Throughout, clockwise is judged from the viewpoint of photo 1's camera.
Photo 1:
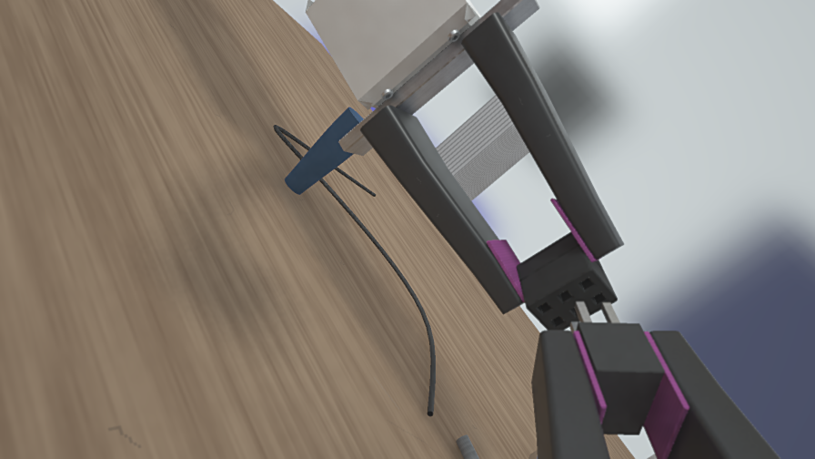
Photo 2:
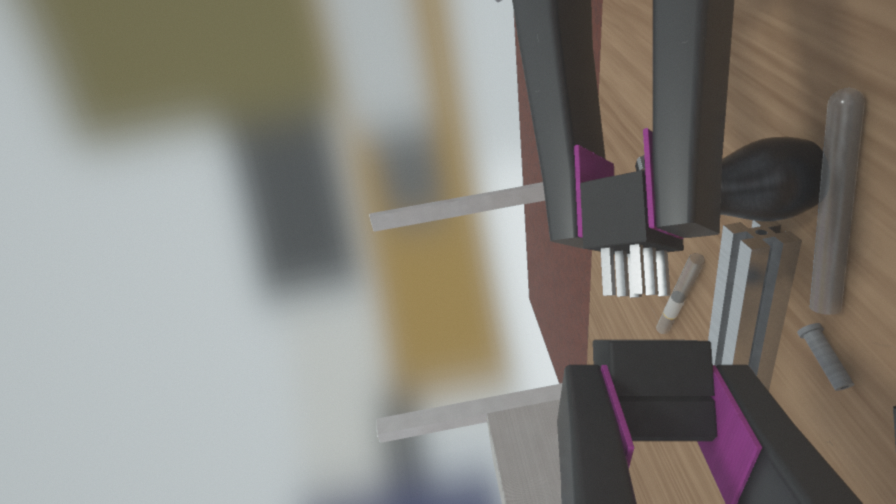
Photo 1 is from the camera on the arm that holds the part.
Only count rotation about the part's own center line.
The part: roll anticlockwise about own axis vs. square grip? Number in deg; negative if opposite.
-2
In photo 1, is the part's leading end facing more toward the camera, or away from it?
Away
